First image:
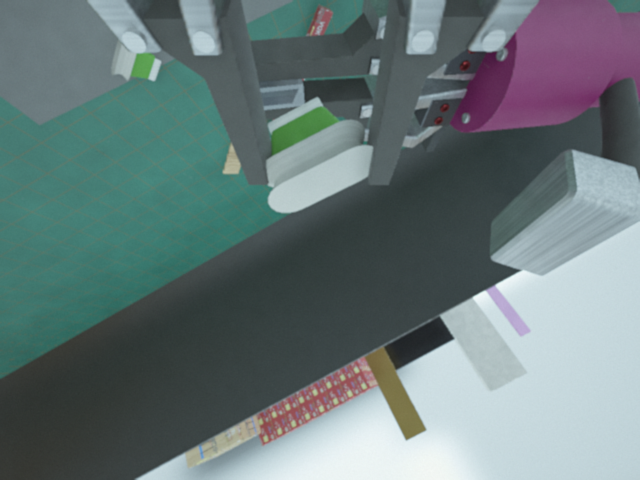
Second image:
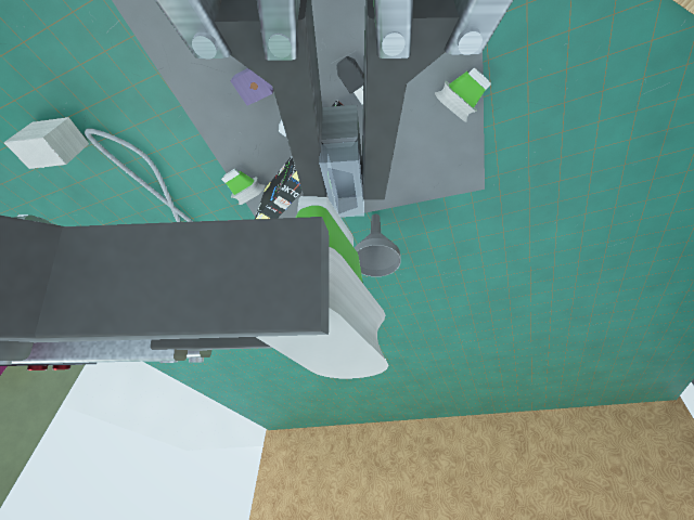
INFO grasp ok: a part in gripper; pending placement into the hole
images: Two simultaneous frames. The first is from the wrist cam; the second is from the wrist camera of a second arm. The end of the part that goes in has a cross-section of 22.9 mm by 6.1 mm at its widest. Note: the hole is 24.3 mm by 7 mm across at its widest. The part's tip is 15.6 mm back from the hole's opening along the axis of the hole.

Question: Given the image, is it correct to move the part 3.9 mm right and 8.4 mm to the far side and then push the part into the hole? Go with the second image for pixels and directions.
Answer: Not yet. Swing the part's rear end 10.3 degrees to the far side, pivoting on its tip. Twist it 18.0 degrees clockwise, as seen from its rear end. Then make that move, and guide it straight in.
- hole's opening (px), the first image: (271,98)
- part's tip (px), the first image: (295,115)
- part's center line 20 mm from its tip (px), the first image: (310,150)
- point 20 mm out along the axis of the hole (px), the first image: (275,130)
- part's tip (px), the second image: (330,220)
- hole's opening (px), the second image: (344,192)
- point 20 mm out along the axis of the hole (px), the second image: (344,249)
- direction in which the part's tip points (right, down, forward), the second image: [0.01, -0.80, 0.61]
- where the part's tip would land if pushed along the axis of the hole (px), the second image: (331,174)
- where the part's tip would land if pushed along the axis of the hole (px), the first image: (291,90)
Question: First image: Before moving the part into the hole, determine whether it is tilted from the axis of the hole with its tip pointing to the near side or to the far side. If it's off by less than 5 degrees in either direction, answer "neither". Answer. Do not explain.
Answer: neither
